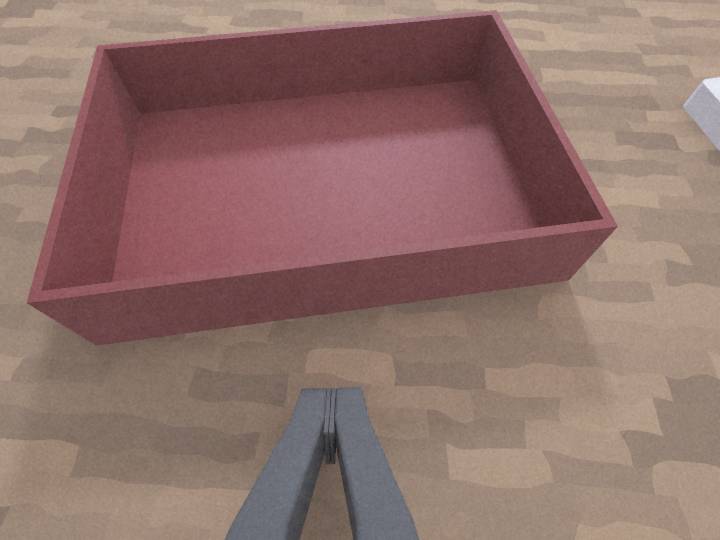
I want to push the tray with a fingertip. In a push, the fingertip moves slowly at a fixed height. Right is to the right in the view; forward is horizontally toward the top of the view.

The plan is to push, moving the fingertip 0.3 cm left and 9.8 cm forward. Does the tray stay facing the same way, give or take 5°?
Yes.
